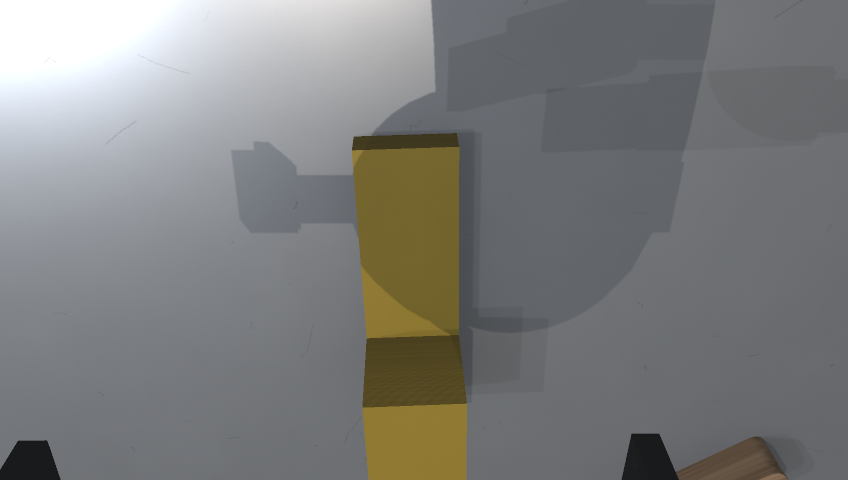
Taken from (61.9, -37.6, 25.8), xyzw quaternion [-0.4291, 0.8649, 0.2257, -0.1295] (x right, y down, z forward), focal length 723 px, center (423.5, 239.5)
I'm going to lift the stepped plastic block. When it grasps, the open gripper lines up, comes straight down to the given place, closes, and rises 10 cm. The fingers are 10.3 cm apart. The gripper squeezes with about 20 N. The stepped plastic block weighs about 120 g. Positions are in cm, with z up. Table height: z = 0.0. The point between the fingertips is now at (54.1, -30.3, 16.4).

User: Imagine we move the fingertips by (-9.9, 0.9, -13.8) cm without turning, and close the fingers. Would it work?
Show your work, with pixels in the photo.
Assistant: Open fingertips: (380, 355) and (630, 353)
Their height above the table: 2.6 cm
Way in: a finger hits the stepped plastic block at (368, 406).
Answer: No.

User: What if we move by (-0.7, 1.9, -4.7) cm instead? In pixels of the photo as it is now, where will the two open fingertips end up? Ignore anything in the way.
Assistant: (113, 381) and (521, 377)

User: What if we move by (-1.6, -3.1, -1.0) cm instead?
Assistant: (260, 415) and (786, 409)
